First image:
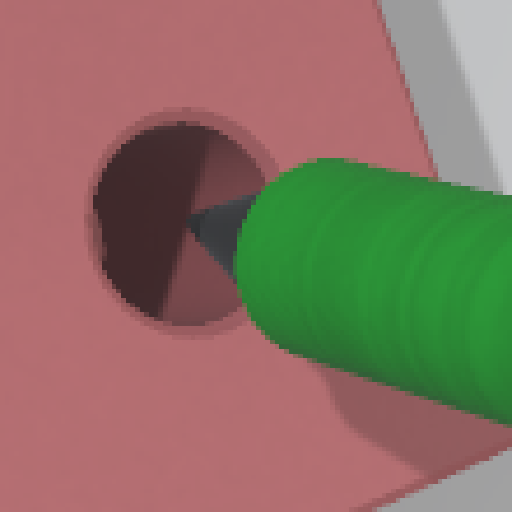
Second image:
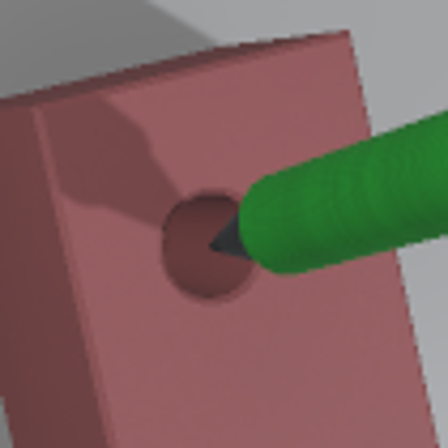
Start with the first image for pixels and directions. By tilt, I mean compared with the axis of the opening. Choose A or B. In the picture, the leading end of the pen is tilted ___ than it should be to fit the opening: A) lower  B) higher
B
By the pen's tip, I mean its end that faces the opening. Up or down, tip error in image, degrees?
Up 10°
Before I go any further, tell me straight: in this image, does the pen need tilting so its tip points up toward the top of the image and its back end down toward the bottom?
No
